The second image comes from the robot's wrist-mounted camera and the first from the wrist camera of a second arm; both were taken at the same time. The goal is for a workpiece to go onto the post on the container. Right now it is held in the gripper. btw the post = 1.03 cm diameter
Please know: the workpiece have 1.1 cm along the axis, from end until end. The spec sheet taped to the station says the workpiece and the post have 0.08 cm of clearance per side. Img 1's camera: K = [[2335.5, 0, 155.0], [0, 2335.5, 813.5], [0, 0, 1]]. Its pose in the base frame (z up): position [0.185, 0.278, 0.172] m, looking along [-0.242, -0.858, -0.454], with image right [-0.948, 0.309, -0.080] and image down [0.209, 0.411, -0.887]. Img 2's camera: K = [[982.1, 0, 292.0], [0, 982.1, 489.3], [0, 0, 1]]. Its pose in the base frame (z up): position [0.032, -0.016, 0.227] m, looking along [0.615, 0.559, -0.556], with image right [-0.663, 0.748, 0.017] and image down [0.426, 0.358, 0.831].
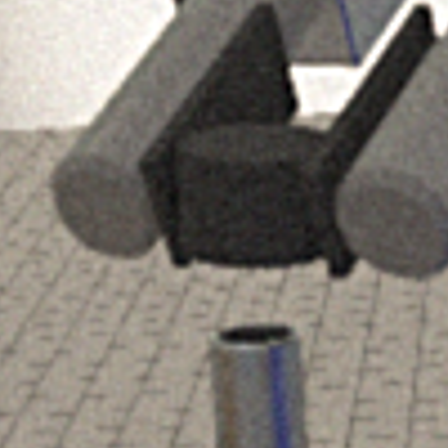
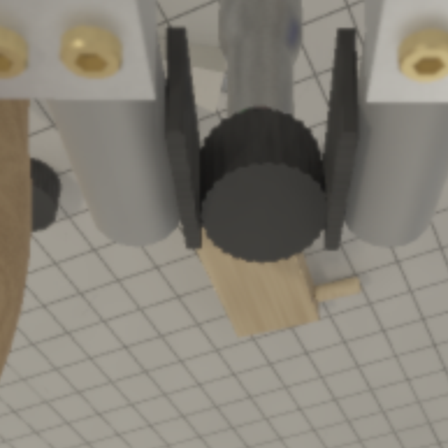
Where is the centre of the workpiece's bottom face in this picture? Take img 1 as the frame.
(260, 246)

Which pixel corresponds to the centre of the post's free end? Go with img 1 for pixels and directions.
(255, 334)

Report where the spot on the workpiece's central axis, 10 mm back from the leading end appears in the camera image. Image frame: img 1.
(259, 152)

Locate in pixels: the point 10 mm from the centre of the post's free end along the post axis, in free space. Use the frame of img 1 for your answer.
(249, 242)

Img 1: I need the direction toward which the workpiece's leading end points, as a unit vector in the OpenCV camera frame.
[0.03, 0.87, 0.49]

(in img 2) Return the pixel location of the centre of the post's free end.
(260, 136)

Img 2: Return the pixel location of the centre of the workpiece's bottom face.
(259, 161)

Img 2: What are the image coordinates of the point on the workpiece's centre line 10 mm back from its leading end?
(264, 210)

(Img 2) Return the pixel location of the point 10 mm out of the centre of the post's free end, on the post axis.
(260, 181)

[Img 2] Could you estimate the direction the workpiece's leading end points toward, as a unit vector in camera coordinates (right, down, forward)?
[-0.08, -0.84, 0.54]

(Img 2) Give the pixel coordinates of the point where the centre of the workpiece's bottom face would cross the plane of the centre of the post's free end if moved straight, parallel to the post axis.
(259, 122)

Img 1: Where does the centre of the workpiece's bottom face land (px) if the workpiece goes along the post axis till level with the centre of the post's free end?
(265, 328)

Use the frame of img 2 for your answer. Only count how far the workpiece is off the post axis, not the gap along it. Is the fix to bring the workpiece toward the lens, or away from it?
Away from the lens, 2.5 mm.

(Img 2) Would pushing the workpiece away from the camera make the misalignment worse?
No

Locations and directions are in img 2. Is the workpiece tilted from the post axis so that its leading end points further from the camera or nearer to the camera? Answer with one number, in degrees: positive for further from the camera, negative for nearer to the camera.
-0.6

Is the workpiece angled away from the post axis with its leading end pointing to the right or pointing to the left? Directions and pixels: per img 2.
left

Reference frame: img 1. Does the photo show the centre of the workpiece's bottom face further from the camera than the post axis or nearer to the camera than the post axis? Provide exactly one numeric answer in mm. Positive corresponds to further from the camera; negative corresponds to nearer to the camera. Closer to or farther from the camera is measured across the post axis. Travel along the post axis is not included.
2.2

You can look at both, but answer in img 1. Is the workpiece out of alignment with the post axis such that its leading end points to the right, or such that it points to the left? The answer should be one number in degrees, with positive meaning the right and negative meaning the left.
-2.9

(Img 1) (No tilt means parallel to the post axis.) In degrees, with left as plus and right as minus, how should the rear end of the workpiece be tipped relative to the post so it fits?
+2.9°

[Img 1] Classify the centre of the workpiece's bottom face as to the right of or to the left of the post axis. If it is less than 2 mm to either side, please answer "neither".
neither
